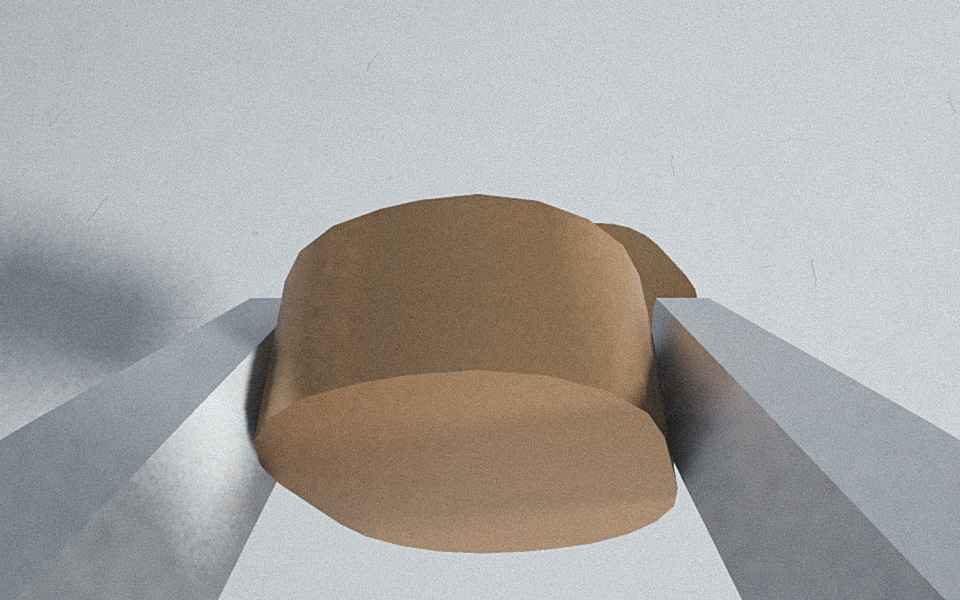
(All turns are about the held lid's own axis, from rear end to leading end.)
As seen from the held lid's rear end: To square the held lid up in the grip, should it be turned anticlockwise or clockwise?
clockwise

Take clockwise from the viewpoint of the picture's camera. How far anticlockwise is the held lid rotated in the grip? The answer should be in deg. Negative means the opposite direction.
18

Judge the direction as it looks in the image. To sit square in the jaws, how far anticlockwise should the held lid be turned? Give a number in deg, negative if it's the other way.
-18

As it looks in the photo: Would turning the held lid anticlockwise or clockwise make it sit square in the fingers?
clockwise
